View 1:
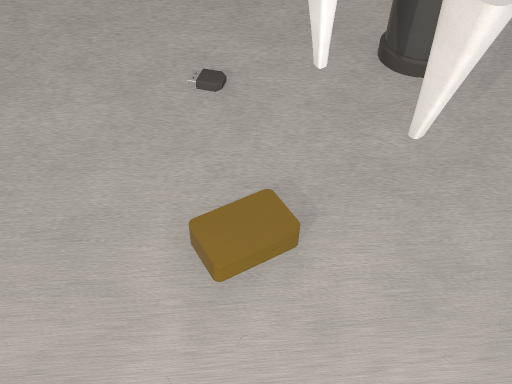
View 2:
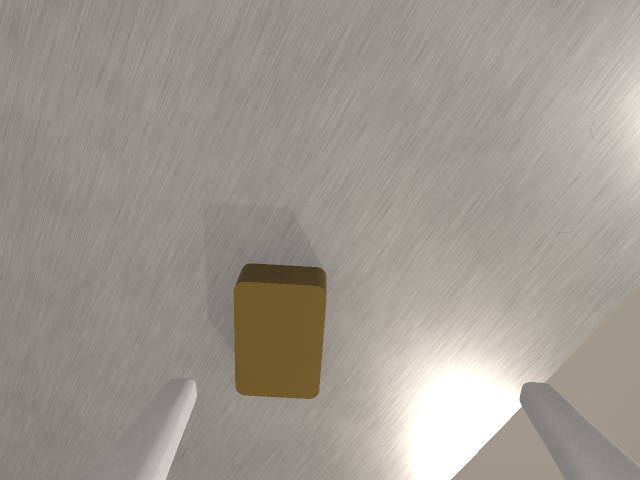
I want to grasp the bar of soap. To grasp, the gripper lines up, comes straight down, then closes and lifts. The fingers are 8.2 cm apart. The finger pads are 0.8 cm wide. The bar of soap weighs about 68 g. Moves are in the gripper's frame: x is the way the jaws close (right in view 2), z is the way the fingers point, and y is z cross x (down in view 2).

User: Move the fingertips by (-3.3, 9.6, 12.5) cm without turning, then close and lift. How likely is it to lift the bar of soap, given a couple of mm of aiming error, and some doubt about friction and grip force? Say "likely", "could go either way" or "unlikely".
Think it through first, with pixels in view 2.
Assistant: Open fingertips: (215, 367) and (347, 368)
Their height above the table: 0.9 cm
Way in: clear.
The fingers overlap it by 1.3 cm from their tips.
Width at the pads: 4.9 cm
Once gripped, the pads press on it head-on.
Weight: about 68 g
Center of mass: (280, 332), 2.8 cm horizontally from the middle of where it's gripped
The pads can hold that.
Answer: likely

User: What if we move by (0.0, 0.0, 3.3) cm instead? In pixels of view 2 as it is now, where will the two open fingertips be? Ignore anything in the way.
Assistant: (224, 316) and (475, 319)

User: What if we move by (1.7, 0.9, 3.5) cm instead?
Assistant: (278, 335) and (520, 338)

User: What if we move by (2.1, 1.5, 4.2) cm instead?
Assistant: (290, 339) and (519, 342)
